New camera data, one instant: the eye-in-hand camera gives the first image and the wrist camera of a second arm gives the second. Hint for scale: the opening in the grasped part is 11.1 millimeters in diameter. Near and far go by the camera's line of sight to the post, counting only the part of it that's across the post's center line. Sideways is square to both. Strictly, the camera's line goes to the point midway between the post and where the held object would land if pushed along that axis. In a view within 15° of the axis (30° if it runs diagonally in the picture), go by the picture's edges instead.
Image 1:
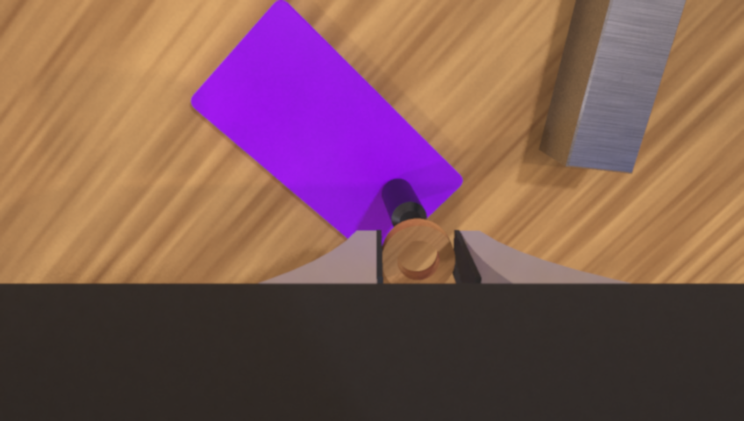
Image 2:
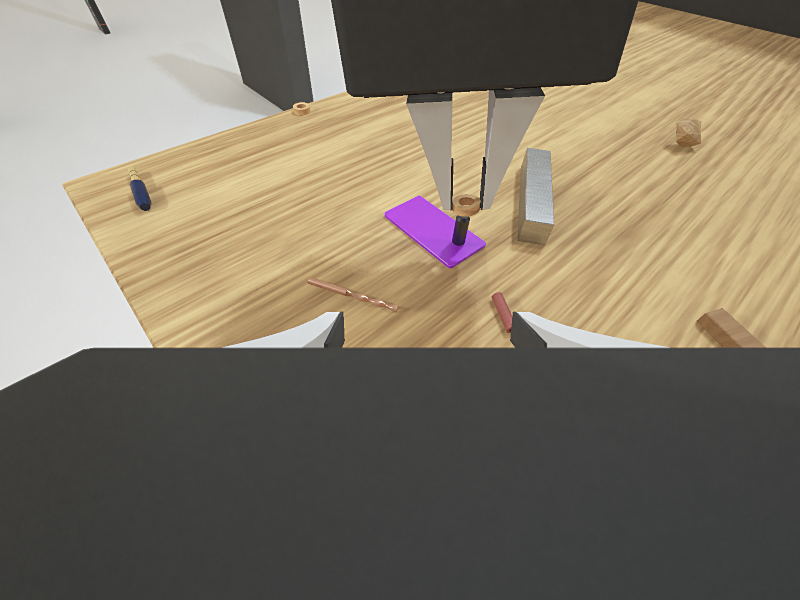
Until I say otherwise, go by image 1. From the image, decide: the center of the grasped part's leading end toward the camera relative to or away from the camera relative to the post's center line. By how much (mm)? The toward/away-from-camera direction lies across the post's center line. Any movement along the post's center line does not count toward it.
away, 4.6 mm
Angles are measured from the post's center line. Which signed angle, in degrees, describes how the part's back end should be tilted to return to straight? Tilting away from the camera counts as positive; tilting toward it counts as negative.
+7°
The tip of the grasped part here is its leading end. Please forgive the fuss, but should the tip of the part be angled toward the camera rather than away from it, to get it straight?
Yes
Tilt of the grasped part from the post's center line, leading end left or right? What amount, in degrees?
right, 4 deg
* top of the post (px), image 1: [410, 221]
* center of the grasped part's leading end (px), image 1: [416, 252]
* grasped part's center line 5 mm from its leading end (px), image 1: [418, 258]
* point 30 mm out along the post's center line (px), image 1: [433, 268]
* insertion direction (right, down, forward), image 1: [-0.12, -0.35, 0.93]
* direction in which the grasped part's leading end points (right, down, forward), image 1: [0.00, -0.28, 0.96]
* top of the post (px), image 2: [463, 216]
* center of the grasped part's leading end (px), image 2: [465, 209]
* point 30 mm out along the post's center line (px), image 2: [470, 180]
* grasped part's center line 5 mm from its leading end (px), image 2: [466, 203]
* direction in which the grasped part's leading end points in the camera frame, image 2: [0.08, 0.69, 0.72]
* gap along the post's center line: 10.1 mm
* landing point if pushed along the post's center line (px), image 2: [463, 220]
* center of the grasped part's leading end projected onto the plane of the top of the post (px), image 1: [410, 237]
